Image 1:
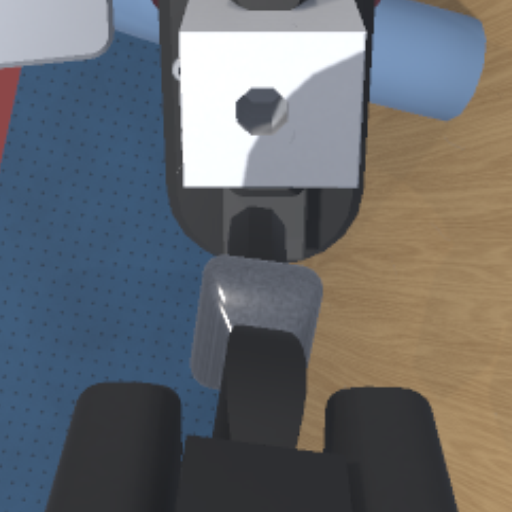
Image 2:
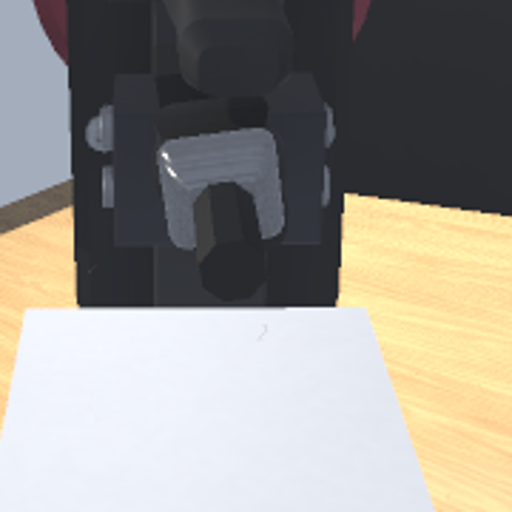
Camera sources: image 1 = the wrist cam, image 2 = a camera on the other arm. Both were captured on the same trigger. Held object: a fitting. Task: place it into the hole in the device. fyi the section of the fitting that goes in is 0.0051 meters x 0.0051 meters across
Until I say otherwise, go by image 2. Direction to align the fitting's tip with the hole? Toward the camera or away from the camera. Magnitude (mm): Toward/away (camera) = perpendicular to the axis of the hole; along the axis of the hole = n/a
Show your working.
Image 2: tip at (233, 271), hole at (192, 446)
Image 1: tip at (256, 230), hole at (262, 111)
Let g be the gap along the axis, d the offset away from image 2's camera, and s the offset to the right in image 2
s ≈ 3.8 mm
In image 2 it looks 12.6 mm out along the axis: 0.56 g - 0.83 d + 0.04 s = 12.6
In image 1 it looks -0.5 mm across the axis (right is positive): 0.99 d - 0.11 s = -0.5
Solving: g = 22.1 mm, d = -0.1 mm
Final answer: Away, 0.1 mm
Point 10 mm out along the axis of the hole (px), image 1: (261, 144)
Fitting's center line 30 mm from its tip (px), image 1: (253, 439)
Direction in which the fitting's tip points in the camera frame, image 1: [0.02, -0.40, 0.92]
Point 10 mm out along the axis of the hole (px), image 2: (187, 360)
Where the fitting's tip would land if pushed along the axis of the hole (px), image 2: (256, 439)
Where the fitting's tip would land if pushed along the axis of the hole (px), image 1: (257, 142)

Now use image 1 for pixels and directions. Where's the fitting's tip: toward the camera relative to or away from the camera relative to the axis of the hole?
Away

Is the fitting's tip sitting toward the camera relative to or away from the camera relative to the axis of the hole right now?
Away
